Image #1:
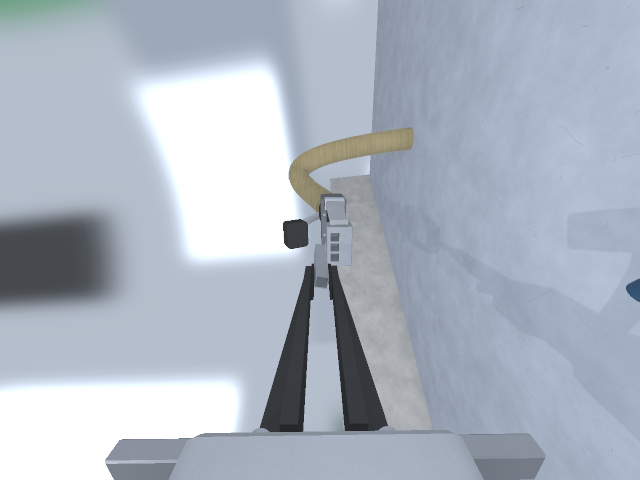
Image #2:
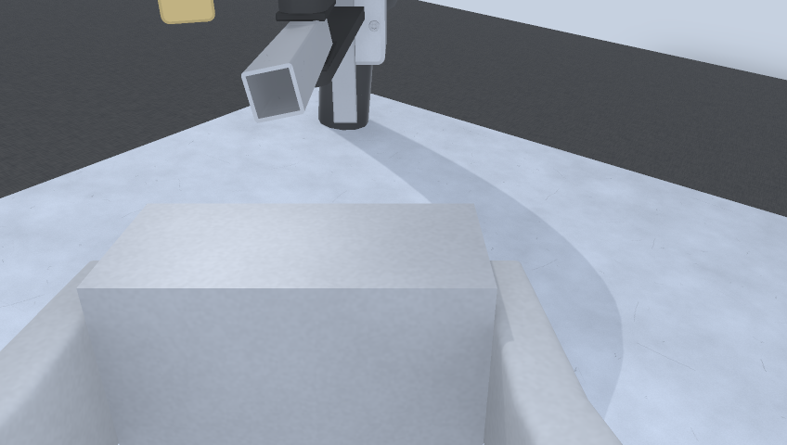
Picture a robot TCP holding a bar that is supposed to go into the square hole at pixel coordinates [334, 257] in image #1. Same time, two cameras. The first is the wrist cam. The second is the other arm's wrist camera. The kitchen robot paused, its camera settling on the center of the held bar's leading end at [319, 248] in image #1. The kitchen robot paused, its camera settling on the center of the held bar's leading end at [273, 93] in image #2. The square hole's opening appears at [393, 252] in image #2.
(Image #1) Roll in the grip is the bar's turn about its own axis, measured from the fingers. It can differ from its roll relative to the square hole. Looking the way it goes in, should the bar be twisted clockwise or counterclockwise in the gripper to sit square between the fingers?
It should be twisted counterclockwise in the gripper.
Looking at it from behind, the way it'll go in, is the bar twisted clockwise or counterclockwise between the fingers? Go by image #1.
clockwise
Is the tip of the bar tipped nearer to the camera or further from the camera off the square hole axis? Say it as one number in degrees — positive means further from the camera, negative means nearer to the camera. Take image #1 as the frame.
+1
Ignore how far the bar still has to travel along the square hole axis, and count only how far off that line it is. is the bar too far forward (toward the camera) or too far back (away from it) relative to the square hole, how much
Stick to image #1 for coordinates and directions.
too far forward, 25 mm
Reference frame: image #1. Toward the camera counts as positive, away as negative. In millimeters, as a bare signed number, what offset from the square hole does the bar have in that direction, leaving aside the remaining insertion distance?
25
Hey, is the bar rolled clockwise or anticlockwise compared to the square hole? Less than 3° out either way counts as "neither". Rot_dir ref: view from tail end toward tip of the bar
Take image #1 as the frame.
clockwise
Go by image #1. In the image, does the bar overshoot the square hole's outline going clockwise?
Yes.
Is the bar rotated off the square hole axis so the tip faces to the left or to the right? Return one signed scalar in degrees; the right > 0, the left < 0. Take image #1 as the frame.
-1
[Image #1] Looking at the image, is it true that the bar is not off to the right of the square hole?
Yes
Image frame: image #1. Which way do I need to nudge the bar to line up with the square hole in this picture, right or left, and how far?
Right, 16 mm
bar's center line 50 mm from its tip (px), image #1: [320, 269]
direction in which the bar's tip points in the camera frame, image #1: [-0.02, -0.31, 0.95]
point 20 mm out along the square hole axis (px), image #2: [393, 200]
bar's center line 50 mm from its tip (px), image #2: [303, 45]
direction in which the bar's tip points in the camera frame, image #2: [0.01, 0.44, -0.90]
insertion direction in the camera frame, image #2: [0.00, 0.45, -0.89]
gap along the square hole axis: 30 mm
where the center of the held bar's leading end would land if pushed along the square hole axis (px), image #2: [238, 146]
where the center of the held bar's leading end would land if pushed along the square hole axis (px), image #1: [319, 239]
